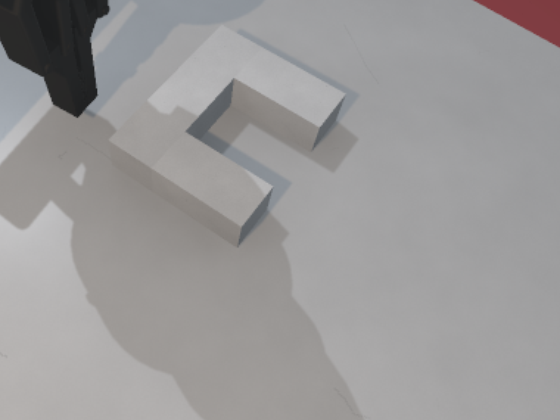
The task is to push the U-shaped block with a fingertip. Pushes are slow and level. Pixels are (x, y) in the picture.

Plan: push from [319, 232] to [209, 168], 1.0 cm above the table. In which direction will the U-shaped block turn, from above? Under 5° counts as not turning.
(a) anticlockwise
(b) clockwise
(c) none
b

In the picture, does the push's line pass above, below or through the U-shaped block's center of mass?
Below it

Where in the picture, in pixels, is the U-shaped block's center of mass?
[220, 124]
